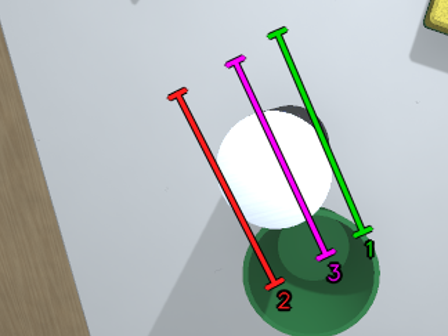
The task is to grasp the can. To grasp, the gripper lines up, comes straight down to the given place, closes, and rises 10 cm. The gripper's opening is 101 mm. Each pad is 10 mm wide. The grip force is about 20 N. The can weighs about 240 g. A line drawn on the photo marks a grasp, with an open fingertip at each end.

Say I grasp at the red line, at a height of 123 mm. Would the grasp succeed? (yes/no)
no
